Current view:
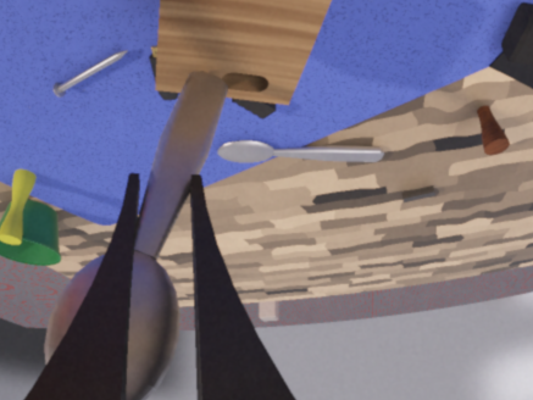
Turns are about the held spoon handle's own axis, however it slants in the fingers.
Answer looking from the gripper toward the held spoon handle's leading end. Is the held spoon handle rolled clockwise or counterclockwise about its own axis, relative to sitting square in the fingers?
Clockwise
